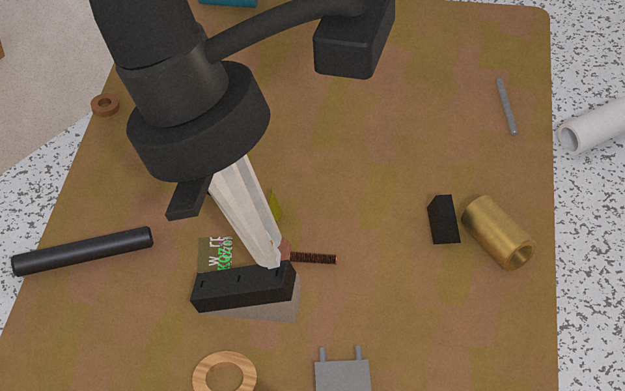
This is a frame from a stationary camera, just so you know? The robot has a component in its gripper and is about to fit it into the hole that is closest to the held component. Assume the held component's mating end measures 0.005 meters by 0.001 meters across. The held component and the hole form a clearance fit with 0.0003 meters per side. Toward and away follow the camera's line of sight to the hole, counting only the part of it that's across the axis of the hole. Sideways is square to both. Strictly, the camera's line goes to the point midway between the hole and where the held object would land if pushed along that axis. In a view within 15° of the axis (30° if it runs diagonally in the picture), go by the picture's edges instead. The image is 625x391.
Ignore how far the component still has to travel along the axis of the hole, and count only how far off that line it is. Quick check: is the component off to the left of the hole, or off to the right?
It's off to the right.

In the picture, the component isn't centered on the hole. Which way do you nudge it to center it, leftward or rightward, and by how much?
Leftward, 2.9 mm

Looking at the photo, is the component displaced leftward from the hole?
No

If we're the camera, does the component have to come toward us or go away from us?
toward us
